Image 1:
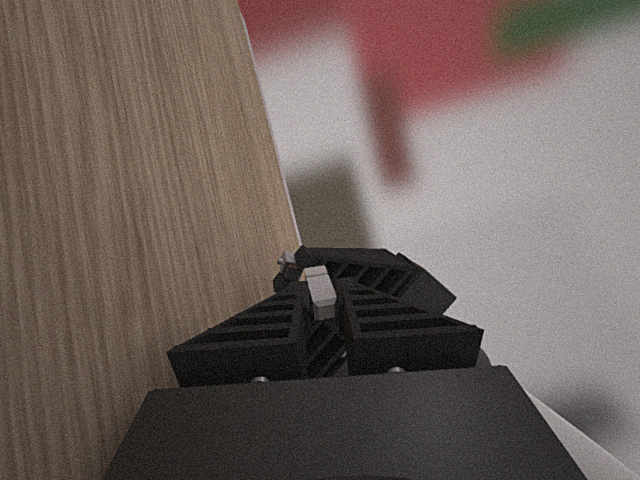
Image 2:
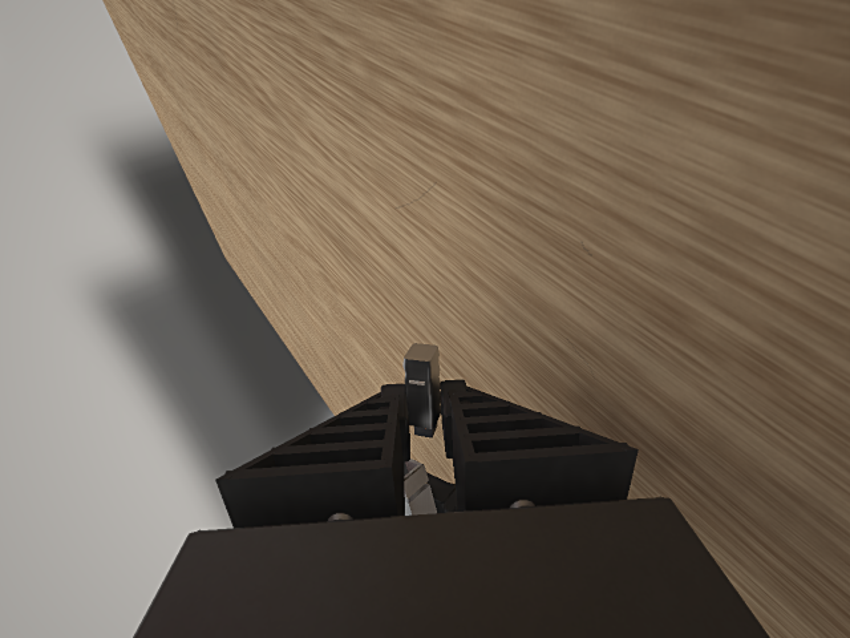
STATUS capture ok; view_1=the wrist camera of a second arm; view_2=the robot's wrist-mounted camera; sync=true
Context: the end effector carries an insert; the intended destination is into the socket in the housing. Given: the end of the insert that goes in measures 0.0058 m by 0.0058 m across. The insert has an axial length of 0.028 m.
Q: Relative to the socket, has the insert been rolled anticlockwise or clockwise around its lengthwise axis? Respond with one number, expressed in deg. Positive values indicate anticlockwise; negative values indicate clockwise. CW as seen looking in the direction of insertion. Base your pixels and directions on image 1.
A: +27

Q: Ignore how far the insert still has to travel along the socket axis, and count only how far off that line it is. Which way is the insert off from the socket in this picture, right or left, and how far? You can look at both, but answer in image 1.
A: Left, 9.6 mm

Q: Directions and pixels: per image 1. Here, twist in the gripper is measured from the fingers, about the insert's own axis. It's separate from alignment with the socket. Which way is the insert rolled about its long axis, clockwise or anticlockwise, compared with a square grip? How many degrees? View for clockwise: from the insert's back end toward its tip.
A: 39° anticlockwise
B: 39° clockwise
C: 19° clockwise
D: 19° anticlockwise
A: C

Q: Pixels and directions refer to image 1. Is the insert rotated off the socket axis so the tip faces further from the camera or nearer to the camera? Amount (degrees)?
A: Nearer, 13°

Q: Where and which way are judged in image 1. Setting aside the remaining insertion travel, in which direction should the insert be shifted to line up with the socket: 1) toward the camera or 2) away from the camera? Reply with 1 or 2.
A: 1

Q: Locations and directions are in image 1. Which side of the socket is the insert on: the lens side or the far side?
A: the far side
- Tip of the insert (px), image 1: (293, 275)
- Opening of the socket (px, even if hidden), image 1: (314, 275)
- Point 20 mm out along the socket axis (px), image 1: (308, 254)
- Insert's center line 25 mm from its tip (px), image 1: (289, 260)
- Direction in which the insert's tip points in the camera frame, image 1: [0.18, 0.22, -0.96]
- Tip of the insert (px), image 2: (426, 430)
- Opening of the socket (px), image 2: (403, 467)
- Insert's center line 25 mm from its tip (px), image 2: (421, 362)
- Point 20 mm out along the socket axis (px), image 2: (387, 411)
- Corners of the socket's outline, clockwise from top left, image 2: (389, 470), (404, 458), (418, 464), (402, 477)
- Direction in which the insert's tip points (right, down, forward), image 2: [0.05, 0.90, 0.43]
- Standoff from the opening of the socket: 8.9 mm
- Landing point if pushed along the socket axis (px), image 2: (432, 454)
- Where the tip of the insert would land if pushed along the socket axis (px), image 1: (295, 285)

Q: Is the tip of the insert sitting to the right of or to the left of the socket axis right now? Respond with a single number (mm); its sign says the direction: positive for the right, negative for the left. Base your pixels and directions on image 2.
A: +9.8

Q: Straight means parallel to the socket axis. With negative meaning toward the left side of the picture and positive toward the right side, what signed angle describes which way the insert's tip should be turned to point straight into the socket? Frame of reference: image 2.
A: +8°

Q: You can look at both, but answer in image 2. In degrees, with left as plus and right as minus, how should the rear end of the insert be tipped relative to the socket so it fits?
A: +8°

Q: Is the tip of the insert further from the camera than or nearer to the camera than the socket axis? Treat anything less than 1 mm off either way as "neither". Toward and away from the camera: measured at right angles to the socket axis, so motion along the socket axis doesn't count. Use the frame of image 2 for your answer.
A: Further

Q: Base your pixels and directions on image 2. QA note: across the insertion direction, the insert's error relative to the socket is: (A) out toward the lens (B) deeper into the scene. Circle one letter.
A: B
